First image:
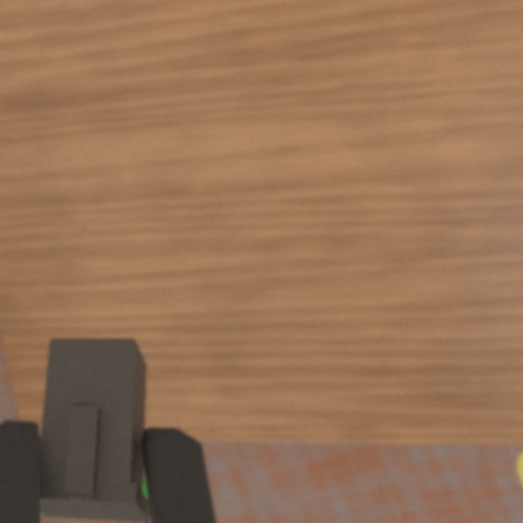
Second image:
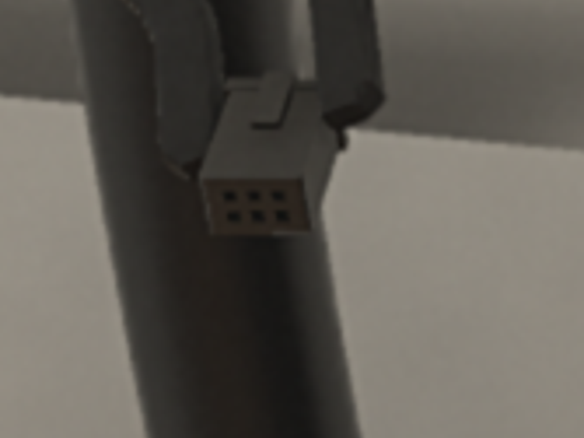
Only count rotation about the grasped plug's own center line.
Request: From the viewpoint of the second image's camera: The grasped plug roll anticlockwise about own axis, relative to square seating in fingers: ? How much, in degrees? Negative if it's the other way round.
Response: -19
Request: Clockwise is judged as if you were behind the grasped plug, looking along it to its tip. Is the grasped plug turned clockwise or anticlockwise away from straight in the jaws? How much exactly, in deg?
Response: 19° anticlockwise
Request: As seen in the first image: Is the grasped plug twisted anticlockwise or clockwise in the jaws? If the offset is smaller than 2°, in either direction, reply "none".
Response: anticlockwise
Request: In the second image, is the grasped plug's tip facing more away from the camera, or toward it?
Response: toward
